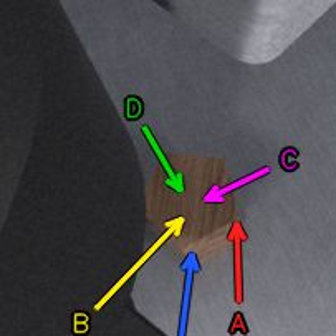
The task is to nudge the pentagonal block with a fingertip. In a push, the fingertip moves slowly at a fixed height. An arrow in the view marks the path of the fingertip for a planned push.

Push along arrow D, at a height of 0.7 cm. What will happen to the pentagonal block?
It slides along with almost no turn.

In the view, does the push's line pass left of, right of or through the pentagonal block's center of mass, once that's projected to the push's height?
Through it

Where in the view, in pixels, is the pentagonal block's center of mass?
[194, 211]

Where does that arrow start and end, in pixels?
From [144, 128] to [180, 189]
